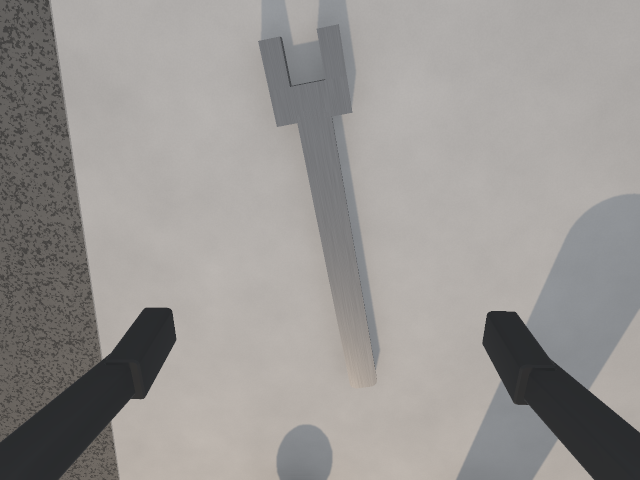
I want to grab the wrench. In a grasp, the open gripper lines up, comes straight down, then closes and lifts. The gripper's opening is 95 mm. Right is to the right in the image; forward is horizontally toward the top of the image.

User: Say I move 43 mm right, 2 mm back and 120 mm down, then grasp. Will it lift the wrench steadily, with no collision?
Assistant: No.
